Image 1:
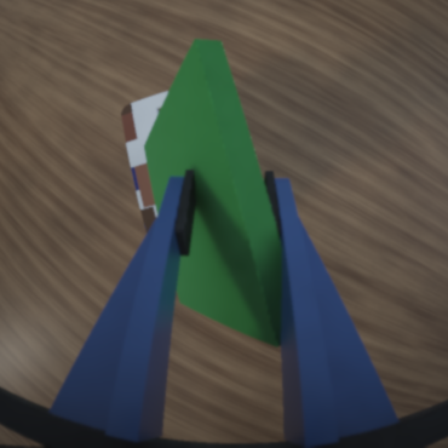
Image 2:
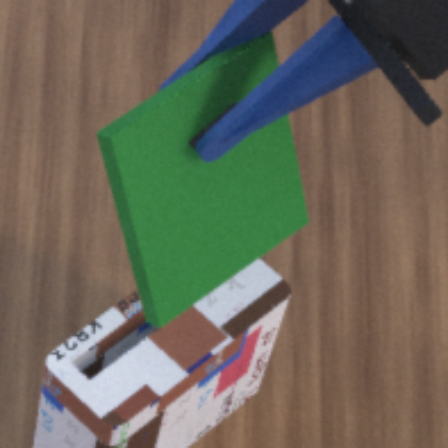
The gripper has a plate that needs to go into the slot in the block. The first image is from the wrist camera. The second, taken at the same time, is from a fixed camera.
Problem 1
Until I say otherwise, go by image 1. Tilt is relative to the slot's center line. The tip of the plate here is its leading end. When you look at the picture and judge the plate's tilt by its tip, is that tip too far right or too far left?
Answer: The tip is too far left.

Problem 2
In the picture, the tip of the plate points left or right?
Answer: left

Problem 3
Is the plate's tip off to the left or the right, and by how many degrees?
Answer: The left, 27°

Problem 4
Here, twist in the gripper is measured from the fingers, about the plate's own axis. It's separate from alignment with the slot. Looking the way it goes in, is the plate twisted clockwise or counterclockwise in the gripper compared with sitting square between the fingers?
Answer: It's twisted counterclockwise in the gripper.

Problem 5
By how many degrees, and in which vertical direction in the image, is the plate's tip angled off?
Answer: 7° down

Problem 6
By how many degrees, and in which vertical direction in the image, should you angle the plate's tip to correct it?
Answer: 7° up

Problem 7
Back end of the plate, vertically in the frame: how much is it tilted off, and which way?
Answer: 7°, up

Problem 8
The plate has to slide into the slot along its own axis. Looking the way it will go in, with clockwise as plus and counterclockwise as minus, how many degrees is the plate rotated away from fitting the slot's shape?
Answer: +2°

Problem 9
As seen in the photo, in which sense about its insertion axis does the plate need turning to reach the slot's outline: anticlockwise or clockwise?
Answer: anticlockwise

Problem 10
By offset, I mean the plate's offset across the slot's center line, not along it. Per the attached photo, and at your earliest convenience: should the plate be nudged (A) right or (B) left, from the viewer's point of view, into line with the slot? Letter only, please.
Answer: A

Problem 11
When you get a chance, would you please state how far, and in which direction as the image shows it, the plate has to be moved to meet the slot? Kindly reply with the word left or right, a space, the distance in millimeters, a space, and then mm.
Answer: right 2.7 mm

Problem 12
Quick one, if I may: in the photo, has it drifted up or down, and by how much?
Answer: Down, 23.3 mm

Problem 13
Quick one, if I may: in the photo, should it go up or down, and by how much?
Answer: Up, 23.3 mm
